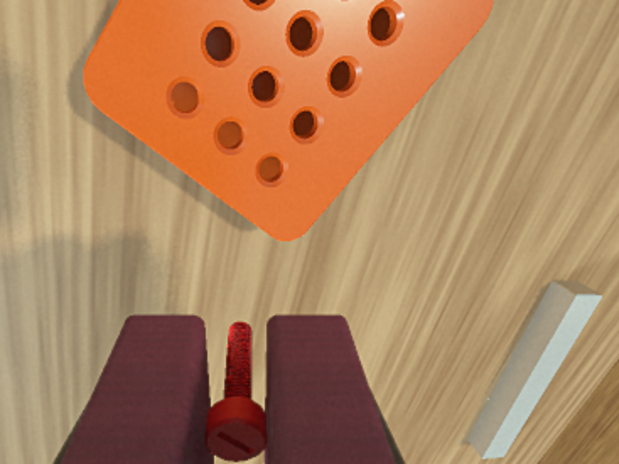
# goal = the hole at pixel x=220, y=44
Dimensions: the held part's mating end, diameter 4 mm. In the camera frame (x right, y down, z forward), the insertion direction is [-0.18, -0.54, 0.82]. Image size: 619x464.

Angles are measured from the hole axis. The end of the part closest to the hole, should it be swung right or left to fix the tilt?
It should be swung left.
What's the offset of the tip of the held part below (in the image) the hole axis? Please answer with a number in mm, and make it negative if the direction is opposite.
+39.7
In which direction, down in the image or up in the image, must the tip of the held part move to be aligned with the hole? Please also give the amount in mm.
Up, 39.7 mm
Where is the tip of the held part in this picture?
(240, 330)
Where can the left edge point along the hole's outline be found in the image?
(205, 44)
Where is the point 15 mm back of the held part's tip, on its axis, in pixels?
(237, 391)
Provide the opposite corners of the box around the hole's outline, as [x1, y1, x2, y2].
[205, 26, 235, 61]
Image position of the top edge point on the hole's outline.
(220, 26)
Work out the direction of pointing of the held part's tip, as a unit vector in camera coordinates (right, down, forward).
[0.00, -0.54, 0.84]
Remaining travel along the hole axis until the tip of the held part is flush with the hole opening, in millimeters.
Can't tell exactly when looking along the axis: about 31 to 42 mm. A side view would help.
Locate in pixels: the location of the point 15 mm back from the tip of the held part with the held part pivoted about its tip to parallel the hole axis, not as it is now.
(257, 390)
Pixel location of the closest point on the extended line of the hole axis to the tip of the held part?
(258, 48)
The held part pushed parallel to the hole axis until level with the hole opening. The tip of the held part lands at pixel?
(215, 244)
